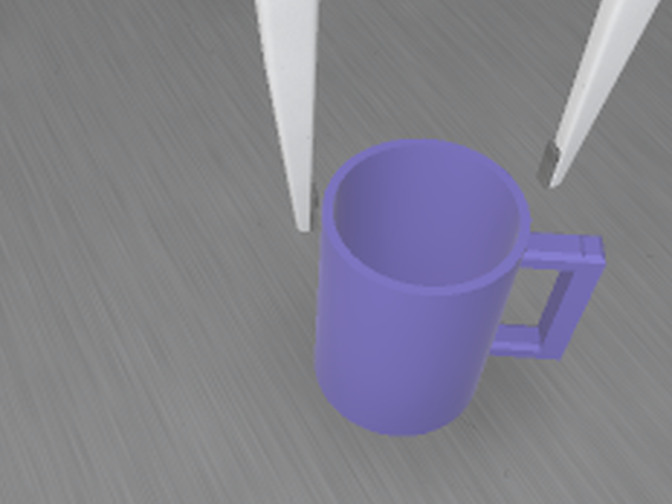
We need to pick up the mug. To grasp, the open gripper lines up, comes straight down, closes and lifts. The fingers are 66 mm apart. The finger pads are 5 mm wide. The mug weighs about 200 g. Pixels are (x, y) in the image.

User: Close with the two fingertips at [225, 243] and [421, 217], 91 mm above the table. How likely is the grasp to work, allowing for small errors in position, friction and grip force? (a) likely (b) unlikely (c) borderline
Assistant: c
